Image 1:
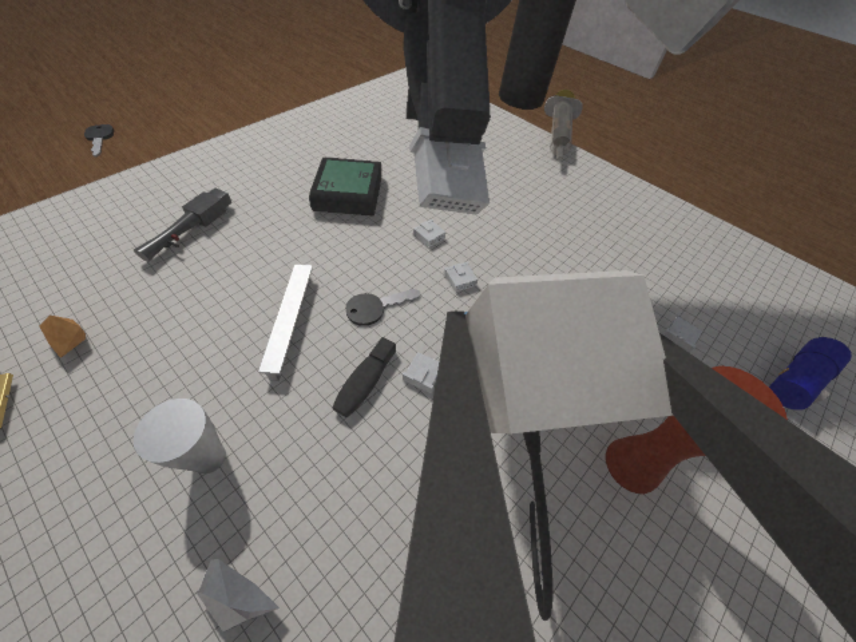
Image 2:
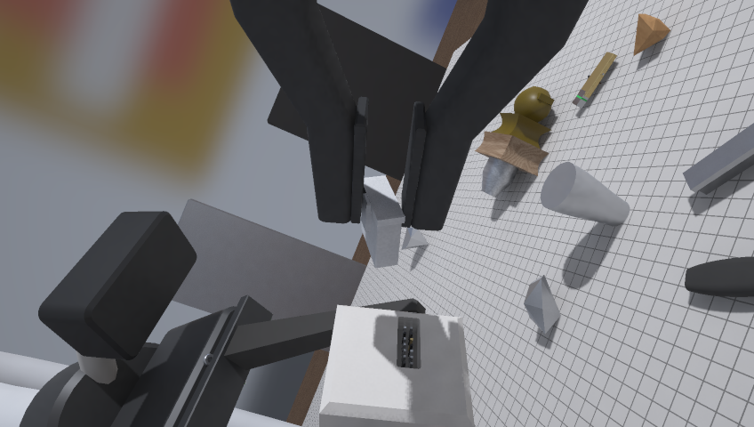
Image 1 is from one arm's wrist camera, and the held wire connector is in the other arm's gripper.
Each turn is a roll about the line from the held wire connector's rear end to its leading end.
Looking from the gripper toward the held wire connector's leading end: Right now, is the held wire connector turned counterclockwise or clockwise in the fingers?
Counterclockwise
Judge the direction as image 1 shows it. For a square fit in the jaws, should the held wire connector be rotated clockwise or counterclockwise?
Counterclockwise
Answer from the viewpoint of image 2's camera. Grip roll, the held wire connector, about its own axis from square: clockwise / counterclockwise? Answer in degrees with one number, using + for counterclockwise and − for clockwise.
17
